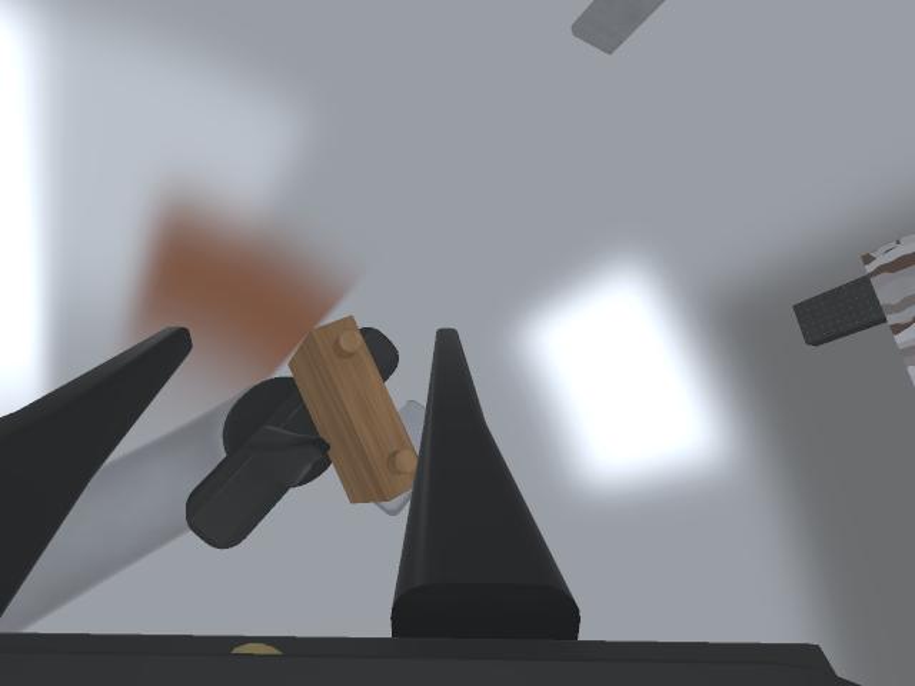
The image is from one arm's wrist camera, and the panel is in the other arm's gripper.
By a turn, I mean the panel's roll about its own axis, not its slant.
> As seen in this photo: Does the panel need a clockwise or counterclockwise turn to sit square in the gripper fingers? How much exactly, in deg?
Counterclockwise, 24 degrees
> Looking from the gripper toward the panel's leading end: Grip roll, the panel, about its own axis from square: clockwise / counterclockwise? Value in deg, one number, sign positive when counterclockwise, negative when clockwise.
24
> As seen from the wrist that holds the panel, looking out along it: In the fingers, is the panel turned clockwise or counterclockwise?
Counterclockwise
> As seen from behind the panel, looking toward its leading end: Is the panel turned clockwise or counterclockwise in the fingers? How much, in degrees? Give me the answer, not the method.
Counterclockwise, 24 degrees
